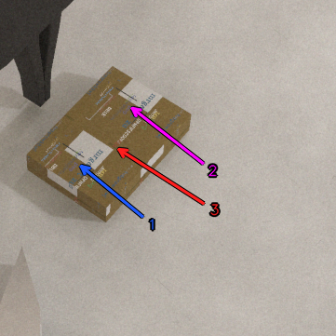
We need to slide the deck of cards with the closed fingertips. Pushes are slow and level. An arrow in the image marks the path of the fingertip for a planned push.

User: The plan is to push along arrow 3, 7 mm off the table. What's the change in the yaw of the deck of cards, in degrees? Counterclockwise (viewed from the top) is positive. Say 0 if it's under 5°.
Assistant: 0
